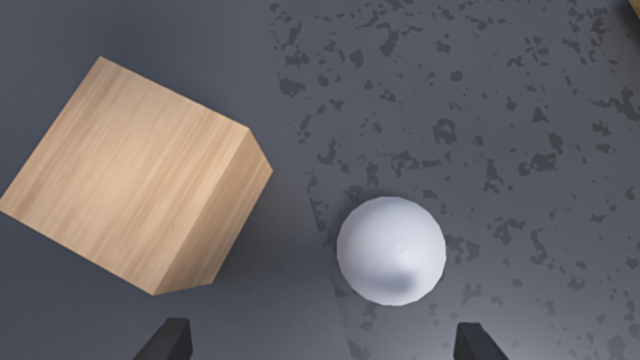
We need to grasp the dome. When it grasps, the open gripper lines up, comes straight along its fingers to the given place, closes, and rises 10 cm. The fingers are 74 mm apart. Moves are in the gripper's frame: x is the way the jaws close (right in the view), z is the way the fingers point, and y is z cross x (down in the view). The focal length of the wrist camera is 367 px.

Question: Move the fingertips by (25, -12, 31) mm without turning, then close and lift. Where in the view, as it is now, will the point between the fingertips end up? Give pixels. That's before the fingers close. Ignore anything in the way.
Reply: (393, 247)

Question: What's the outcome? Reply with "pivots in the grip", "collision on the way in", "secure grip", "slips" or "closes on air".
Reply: slips

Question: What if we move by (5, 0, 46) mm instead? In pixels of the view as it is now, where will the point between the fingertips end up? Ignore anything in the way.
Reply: (336, 256)
